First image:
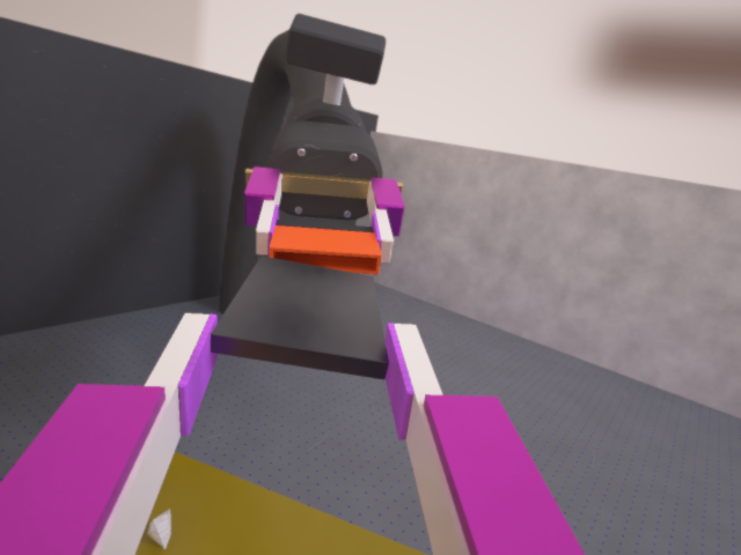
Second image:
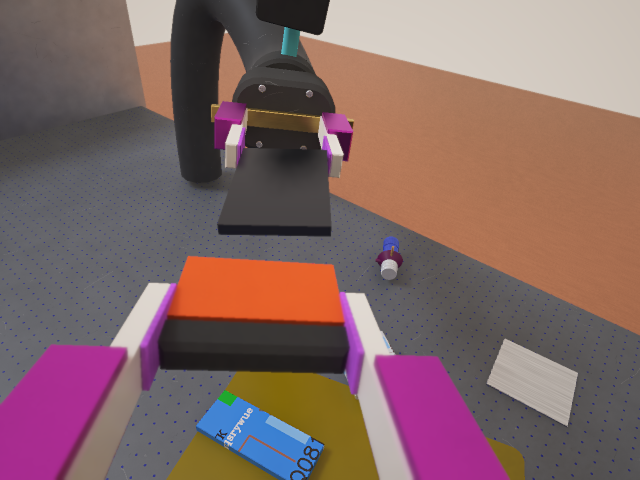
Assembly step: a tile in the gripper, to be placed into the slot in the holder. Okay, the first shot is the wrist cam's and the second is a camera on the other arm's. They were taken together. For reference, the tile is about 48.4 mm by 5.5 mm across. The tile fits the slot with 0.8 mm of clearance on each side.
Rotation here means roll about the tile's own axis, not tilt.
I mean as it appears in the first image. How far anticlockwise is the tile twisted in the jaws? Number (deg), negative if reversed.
-5.9
